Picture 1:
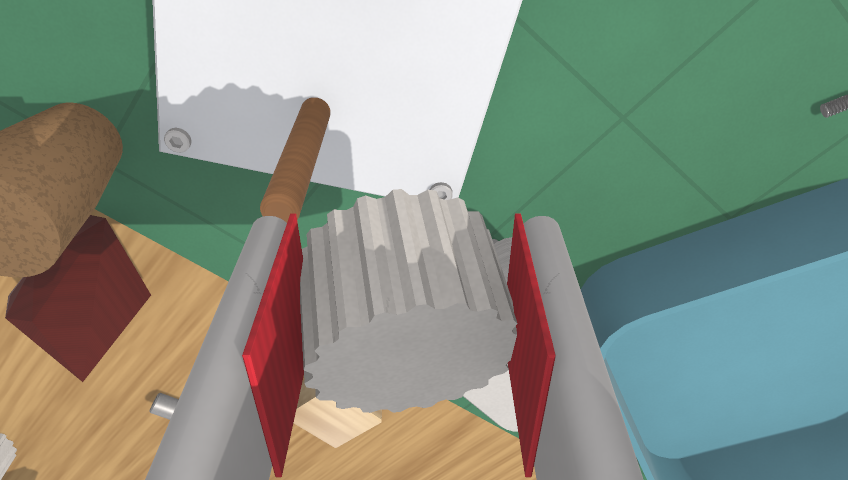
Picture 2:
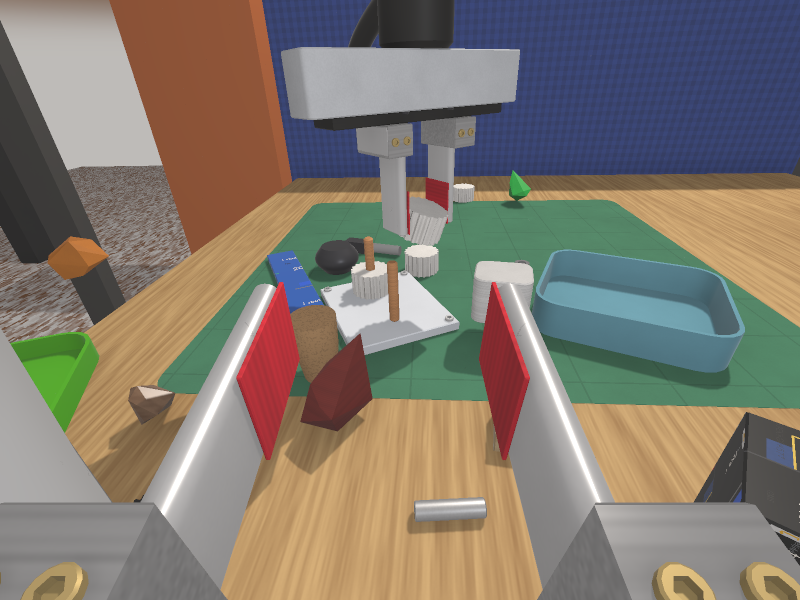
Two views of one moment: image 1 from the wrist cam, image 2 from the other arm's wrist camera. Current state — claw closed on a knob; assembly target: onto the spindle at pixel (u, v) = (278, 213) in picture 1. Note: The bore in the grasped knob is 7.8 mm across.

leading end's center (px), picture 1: (395, 257)
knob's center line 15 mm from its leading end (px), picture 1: (410, 334)
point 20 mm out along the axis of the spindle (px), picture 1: (253, 283)
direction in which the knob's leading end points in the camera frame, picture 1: [-0.18, -0.77, 0.62]
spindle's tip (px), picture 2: (392, 261)
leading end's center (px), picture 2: (417, 233)
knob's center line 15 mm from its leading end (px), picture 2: (423, 214)
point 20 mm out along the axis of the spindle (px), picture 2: (390, 234)
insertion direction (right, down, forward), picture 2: [0.03, 0.87, 0.50]
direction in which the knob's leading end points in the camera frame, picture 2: [-0.26, 0.79, 0.56]
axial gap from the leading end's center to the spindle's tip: 14.4 mm
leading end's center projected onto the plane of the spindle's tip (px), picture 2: (417, 252)
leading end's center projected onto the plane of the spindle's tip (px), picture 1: (398, 209)

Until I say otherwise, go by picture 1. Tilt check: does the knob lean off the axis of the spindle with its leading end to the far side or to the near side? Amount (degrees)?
11° to the near side

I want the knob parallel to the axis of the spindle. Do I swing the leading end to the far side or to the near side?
far side

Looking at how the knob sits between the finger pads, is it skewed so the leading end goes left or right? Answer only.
left

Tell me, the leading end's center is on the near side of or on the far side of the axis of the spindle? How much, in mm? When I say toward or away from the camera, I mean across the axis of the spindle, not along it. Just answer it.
6.8 mm to the near side

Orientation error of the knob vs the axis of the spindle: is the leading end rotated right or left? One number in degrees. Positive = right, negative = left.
-14

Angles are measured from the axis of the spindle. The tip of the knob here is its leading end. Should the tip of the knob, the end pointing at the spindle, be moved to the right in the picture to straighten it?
Yes

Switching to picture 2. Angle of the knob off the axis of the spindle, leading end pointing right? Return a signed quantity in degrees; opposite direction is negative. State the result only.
-17

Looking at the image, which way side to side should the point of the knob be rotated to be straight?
Right
